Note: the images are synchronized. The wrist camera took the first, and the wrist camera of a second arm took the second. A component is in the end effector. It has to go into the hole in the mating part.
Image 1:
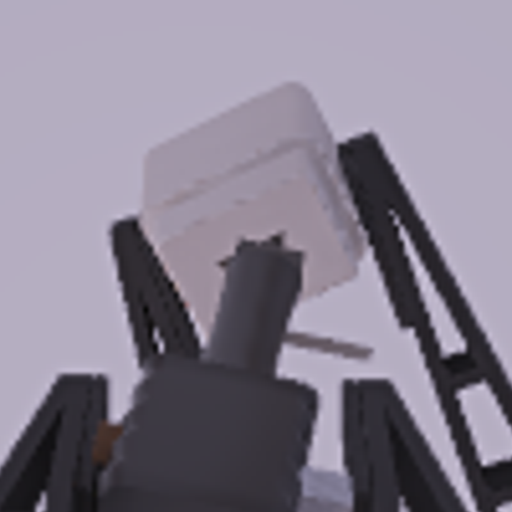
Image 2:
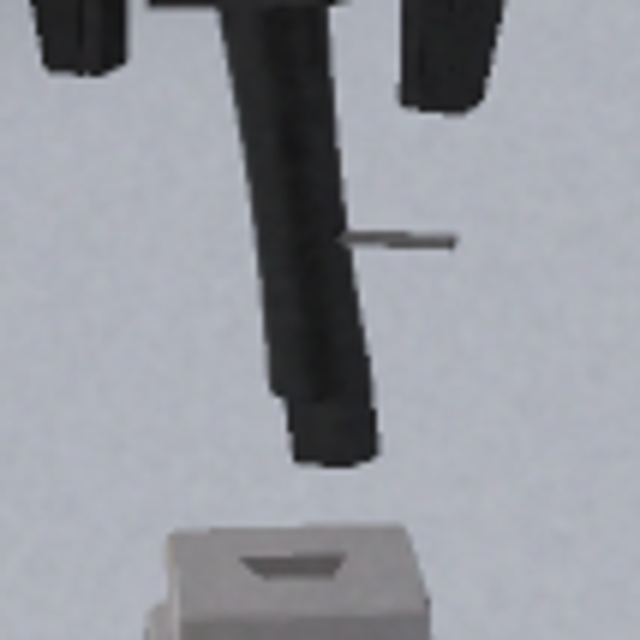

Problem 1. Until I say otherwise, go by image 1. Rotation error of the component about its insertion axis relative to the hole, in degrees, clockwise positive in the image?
+36
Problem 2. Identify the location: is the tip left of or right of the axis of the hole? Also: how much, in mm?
Right, 1.4 mm
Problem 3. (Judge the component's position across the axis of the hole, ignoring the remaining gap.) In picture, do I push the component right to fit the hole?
No
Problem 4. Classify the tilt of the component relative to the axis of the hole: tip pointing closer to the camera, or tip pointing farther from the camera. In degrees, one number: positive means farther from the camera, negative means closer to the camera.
1
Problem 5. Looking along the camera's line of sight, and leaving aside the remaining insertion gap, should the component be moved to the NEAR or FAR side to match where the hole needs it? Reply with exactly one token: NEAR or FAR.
FAR
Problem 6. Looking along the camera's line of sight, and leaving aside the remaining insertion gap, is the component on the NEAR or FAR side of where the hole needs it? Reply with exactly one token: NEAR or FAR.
NEAR
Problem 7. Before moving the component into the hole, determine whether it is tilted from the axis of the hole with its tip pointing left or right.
Right
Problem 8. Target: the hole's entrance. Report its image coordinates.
[256, 260]
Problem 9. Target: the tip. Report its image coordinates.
[270, 256]
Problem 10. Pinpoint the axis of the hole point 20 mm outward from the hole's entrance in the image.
[263, 345]
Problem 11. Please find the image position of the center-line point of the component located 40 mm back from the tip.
[215, 447]
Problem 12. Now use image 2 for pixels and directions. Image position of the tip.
[330, 459]
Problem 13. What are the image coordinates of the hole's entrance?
[295, 566]
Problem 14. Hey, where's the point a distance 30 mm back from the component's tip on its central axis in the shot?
[277, 44]
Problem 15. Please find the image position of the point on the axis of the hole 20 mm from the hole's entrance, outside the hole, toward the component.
[301, 311]
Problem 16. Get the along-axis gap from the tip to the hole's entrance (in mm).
7.2 mm
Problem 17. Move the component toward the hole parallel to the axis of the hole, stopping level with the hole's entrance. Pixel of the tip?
[327, 547]
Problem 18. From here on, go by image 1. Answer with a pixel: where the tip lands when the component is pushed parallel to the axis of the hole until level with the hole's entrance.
[267, 227]
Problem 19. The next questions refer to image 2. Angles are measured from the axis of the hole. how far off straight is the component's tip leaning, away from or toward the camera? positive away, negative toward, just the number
-3°
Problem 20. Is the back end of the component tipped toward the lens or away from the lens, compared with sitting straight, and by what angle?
Away from the lens, 3°
